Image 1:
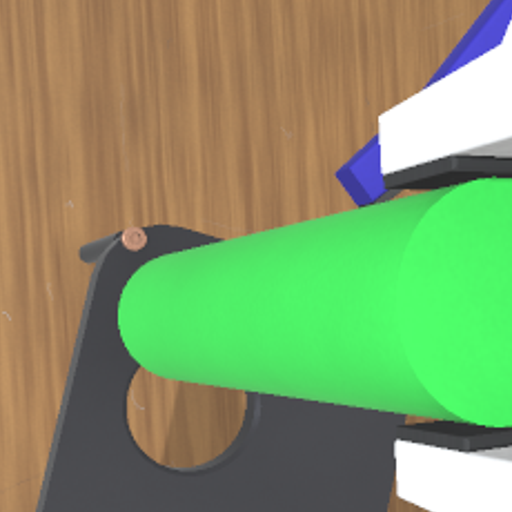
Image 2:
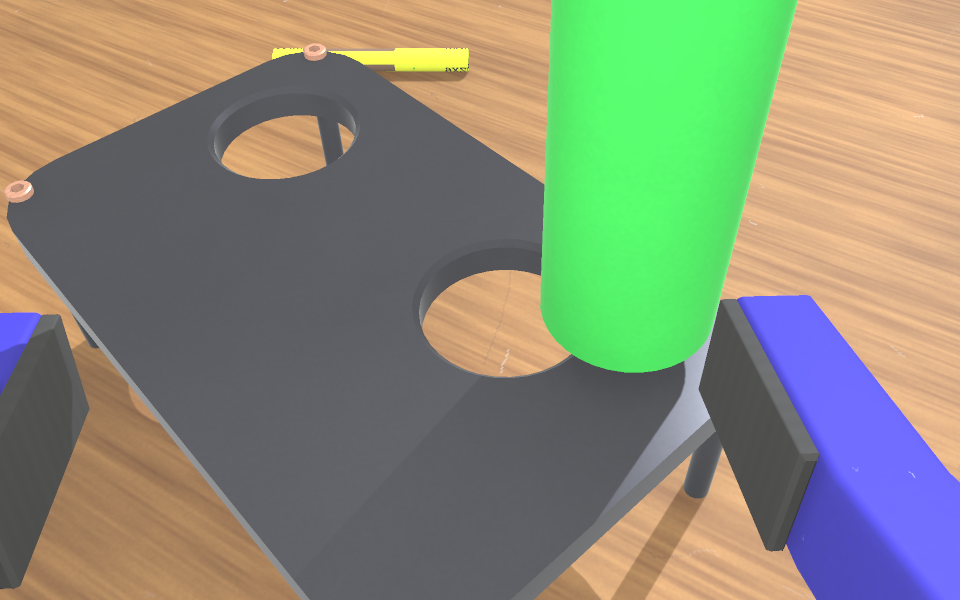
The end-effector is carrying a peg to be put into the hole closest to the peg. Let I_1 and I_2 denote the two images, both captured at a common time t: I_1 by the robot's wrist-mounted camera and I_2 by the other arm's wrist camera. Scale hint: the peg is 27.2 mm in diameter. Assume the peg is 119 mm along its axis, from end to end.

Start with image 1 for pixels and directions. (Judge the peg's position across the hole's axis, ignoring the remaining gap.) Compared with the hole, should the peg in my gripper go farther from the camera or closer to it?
It should go farther from the camera.

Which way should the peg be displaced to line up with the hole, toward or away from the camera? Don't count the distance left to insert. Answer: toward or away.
away

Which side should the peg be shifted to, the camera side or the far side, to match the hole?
The far side, 6.6 mm.

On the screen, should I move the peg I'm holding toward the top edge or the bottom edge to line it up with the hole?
bottom

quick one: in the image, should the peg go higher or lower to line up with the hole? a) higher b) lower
b

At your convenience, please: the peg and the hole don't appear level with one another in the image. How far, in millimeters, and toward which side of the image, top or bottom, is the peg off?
Toward the top, 19.2 mm
